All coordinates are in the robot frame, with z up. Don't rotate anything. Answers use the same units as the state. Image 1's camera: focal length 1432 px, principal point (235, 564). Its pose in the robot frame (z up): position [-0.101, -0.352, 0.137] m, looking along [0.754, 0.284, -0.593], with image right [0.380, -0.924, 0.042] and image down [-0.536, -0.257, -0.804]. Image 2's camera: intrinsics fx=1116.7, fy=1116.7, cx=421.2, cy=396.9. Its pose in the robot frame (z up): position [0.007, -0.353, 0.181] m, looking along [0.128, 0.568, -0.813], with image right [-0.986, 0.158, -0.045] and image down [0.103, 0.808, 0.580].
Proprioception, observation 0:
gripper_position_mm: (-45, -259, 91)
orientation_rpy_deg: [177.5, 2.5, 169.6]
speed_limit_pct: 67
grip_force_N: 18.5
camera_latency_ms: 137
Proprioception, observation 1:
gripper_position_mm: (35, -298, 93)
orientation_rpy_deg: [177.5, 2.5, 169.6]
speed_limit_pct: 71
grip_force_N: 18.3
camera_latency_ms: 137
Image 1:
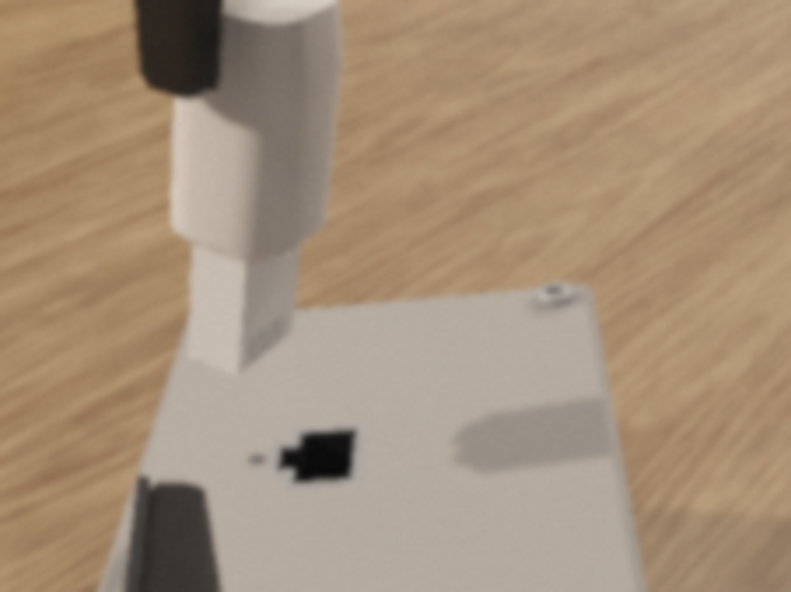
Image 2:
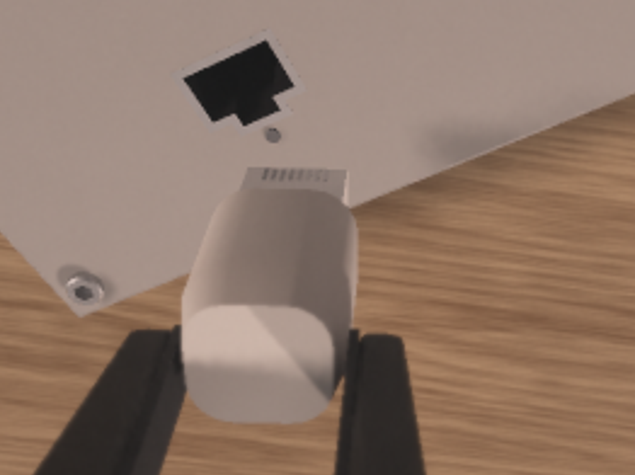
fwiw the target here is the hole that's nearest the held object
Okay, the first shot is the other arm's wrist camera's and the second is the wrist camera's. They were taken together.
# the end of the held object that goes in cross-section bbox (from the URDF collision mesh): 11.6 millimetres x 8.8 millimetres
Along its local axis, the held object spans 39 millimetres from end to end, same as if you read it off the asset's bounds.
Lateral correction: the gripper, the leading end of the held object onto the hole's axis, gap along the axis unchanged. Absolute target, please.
(42, -303, 94)
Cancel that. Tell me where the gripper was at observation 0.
(-45, -259, 91)
